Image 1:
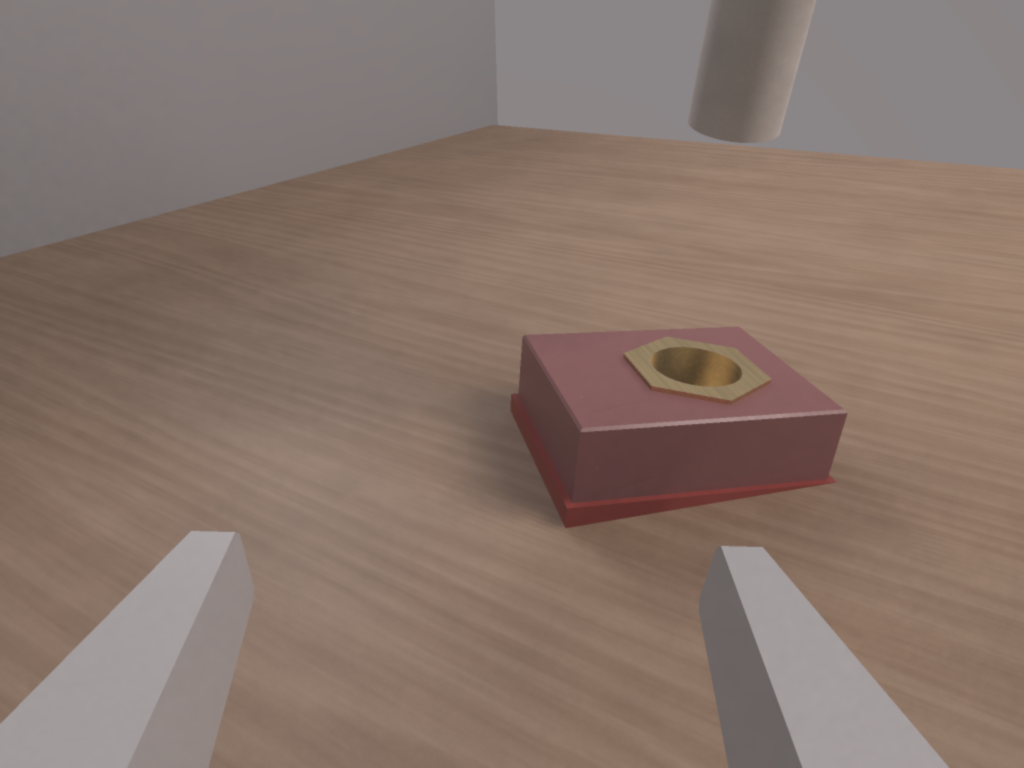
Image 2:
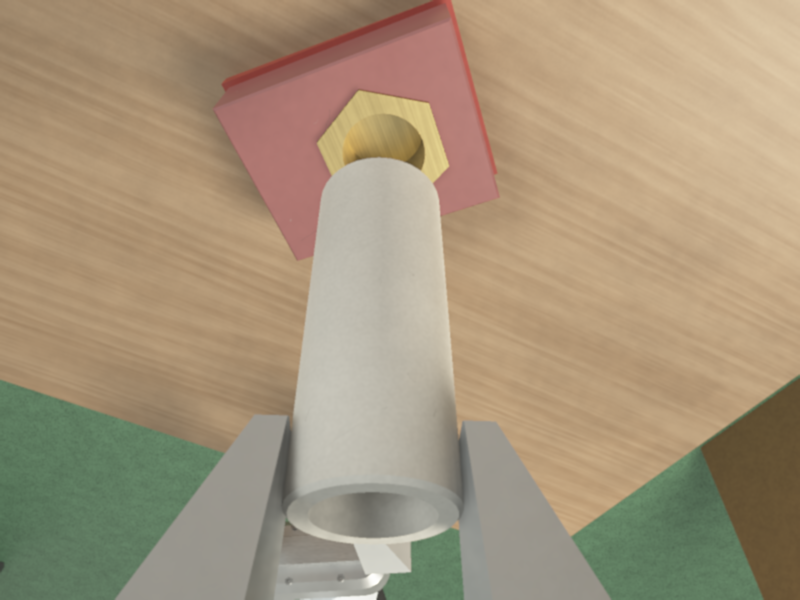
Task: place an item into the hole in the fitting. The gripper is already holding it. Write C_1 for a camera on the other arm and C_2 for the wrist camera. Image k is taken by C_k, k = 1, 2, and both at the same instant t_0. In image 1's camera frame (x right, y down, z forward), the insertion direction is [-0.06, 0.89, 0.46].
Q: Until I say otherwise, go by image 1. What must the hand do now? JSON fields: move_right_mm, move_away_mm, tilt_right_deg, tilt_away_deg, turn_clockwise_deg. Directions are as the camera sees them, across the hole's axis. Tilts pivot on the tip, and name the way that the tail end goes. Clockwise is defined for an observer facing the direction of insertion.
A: {"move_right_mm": 2.9, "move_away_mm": -20.5, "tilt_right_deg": -2, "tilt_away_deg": 12, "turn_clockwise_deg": 0}
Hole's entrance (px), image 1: (696, 365)
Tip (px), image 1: (733, 125)
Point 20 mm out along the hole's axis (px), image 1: (705, 317)
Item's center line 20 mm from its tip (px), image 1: (746, 67)
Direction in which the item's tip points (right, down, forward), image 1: [-0.04, 0.77, 0.64]
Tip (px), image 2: (380, 207)
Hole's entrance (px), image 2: (383, 154)
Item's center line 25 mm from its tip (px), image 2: (378, 273)
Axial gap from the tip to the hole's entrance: 86 mm
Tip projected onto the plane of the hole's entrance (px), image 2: (384, 105)
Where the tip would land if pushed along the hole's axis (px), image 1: (692, 344)
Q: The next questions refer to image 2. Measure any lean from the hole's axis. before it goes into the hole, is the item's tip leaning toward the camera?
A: yes
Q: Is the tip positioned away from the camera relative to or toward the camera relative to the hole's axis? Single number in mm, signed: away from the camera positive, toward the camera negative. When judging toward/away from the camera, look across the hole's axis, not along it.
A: -21
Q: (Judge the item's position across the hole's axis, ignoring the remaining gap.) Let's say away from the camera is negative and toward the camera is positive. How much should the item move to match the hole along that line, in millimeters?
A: -21 mm
